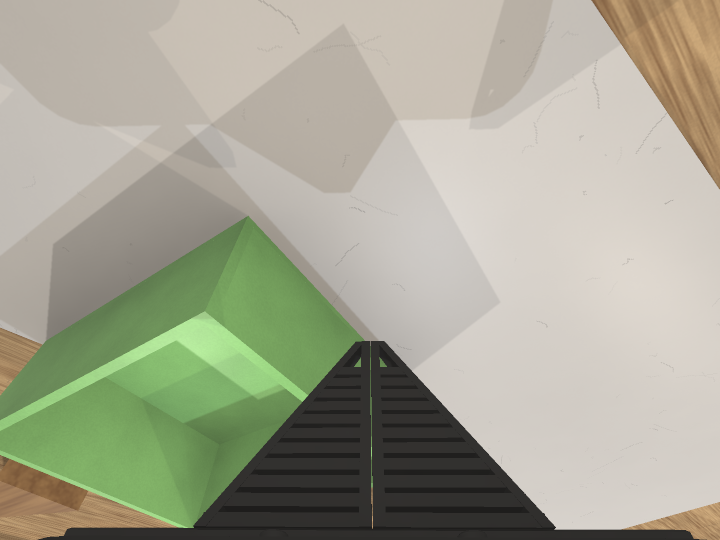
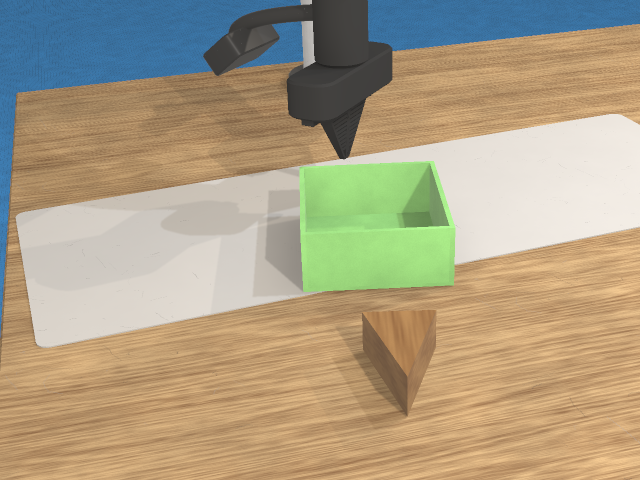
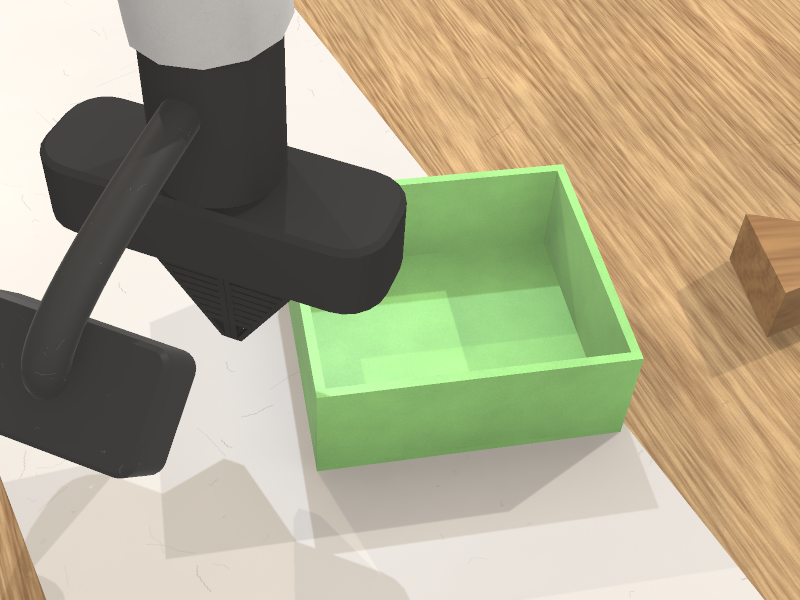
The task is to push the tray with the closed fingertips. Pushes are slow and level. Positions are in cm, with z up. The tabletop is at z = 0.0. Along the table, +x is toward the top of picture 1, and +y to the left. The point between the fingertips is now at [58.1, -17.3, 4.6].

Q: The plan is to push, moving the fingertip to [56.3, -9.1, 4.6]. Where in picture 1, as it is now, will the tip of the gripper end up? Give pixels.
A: [129, 379]

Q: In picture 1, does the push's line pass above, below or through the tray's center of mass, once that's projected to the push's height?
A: Above it

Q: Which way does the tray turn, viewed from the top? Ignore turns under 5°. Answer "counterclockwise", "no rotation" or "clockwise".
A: counterclockwise
